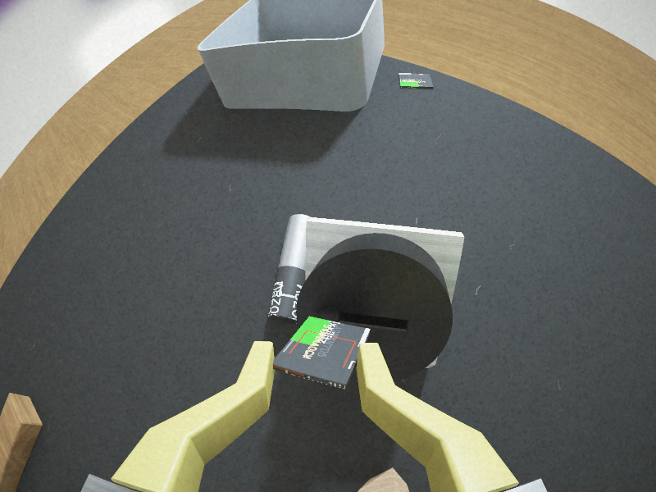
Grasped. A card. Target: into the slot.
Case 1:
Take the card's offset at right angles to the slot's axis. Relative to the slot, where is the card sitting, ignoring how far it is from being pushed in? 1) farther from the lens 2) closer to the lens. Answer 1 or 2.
1

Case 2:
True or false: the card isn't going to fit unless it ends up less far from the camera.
True

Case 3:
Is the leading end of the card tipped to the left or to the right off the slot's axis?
right

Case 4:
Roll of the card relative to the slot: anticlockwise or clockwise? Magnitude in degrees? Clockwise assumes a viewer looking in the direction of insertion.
0°

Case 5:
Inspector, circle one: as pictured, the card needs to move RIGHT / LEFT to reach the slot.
Right

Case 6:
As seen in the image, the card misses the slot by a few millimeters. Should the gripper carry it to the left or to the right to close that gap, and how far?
To the right, 12.0 mm

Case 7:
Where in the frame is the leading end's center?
(339, 324)

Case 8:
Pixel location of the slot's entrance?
(372, 321)

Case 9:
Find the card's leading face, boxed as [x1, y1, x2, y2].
[309, 315, 370, 333]

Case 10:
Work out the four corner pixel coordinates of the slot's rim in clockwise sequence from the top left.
(339, 312), (406, 321), (405, 330), (339, 321)

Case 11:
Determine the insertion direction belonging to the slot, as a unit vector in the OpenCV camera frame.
[0.24, -0.30, 0.92]

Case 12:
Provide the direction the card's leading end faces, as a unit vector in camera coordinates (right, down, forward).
[0.33, -0.25, 0.91]

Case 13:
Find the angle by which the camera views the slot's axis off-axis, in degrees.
33°

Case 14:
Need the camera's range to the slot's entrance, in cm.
12.2 cm

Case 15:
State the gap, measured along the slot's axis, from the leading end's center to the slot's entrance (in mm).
4.3 mm

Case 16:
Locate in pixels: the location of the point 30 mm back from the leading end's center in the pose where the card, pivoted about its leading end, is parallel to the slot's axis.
(318, 377)

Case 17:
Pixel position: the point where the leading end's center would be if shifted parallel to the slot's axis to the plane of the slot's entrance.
(341, 318)

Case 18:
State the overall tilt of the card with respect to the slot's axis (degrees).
6°
